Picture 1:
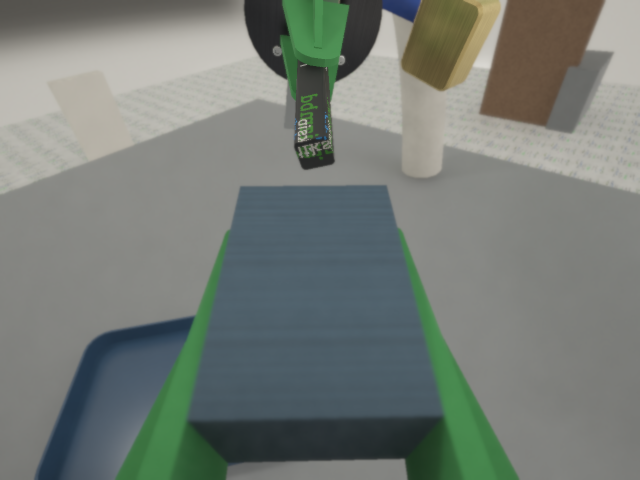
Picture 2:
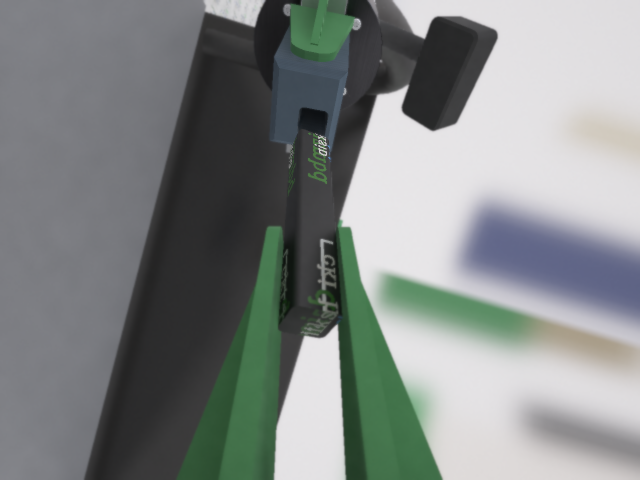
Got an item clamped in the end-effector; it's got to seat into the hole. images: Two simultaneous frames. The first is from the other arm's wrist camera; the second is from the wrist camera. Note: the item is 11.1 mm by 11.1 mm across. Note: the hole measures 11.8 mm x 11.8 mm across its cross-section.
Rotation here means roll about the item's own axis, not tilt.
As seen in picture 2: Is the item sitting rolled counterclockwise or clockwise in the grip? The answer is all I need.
clockwise
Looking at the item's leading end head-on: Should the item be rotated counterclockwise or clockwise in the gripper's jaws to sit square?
clockwise
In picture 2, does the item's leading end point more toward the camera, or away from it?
away
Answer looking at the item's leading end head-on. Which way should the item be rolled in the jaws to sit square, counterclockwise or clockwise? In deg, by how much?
22.5° clockwise
